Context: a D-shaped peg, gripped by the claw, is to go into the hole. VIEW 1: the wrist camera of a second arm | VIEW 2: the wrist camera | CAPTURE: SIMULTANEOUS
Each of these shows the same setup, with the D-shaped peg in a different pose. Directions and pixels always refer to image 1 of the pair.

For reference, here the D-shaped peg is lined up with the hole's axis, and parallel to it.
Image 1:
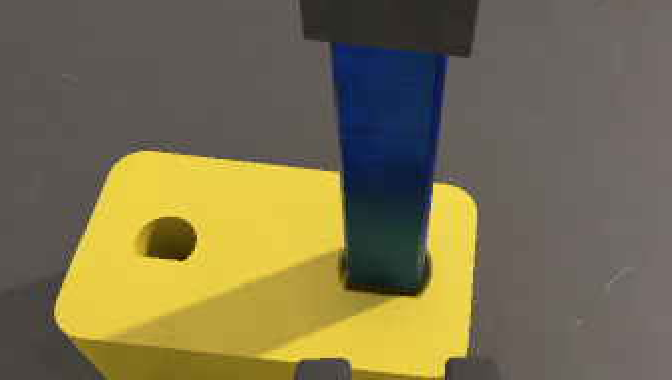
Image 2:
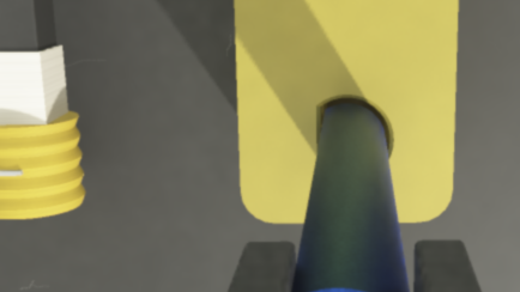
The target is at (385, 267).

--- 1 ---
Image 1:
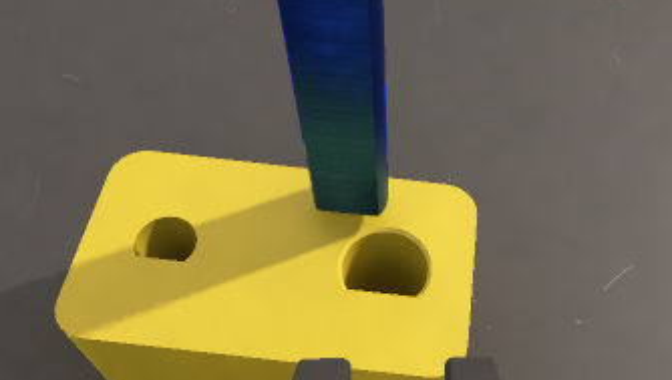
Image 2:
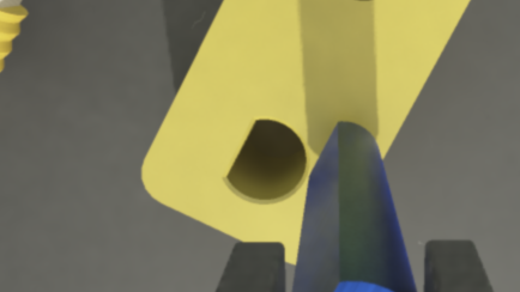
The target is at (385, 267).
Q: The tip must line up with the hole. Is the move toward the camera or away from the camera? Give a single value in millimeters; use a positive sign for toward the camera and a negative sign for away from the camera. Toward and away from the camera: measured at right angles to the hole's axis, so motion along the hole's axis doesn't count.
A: 18

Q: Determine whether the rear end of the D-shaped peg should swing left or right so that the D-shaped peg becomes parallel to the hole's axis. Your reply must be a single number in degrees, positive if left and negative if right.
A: -2

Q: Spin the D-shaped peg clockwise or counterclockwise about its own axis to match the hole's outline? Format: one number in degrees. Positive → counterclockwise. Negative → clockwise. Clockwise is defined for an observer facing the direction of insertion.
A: 0
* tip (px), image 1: (351, 195)
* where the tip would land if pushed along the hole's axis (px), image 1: (351, 205)
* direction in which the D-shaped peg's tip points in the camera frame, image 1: [-0.04, 0.54, 0.84]

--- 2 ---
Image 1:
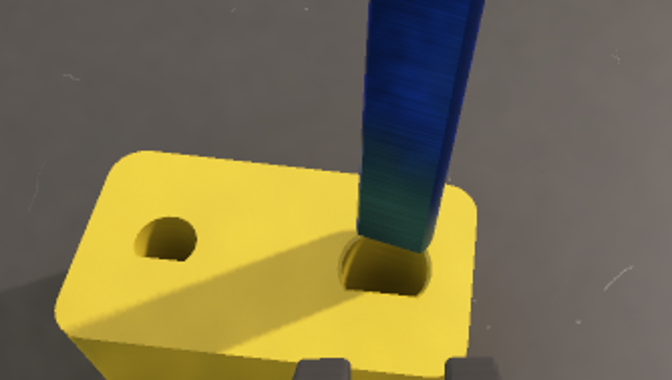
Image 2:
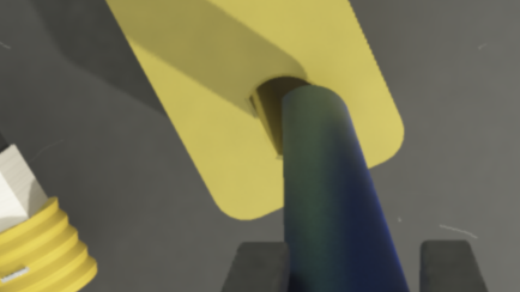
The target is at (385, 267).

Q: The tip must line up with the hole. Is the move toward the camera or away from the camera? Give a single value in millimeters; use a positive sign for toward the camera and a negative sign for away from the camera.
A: 6

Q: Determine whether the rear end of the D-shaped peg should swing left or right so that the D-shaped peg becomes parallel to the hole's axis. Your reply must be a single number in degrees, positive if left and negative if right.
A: 3

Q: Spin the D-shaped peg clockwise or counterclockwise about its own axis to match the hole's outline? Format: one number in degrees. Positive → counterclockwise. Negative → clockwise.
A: 10
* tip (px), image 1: (395, 226)
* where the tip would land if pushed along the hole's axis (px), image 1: (394, 245)
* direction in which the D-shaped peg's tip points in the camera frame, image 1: [-0.11, 0.57, 0.82]

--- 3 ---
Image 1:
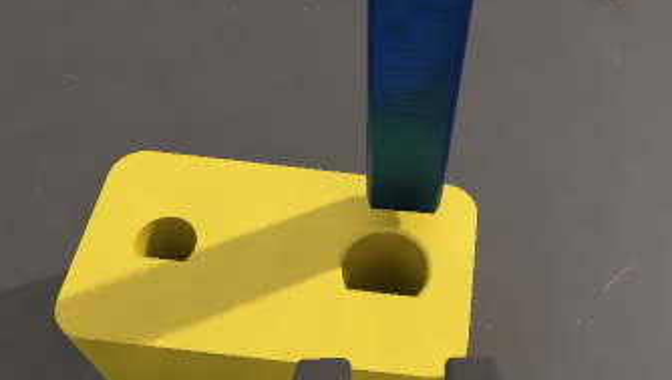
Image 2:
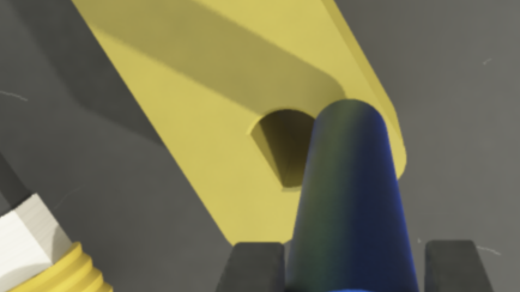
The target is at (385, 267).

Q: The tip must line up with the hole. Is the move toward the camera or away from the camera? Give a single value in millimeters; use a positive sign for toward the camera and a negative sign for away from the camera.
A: 16

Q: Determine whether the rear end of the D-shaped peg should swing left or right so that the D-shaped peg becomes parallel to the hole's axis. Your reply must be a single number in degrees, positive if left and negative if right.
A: 1

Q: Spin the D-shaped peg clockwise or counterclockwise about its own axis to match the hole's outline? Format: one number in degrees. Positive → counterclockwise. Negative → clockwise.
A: -2
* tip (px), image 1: (404, 193)
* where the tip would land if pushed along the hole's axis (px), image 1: (403, 210)
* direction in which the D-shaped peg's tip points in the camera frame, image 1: [-0.08, 0.54, 0.84]

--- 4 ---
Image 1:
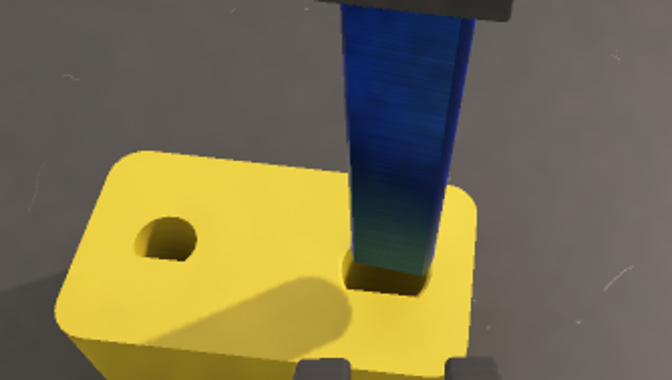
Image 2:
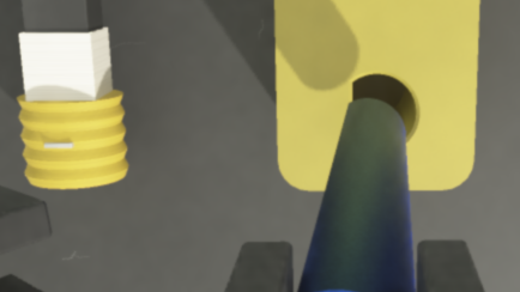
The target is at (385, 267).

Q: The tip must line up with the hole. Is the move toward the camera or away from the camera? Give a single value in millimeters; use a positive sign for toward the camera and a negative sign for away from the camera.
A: -3

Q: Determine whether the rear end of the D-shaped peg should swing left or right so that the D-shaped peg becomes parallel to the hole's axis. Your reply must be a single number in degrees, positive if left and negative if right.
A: 1

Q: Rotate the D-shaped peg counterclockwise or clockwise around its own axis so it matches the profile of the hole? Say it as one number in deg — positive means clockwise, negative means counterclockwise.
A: -5
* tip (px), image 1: (393, 247)
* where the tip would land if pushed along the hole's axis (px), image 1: (392, 278)
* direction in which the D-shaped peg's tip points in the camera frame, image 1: [-0.08, 0.50, 0.87]
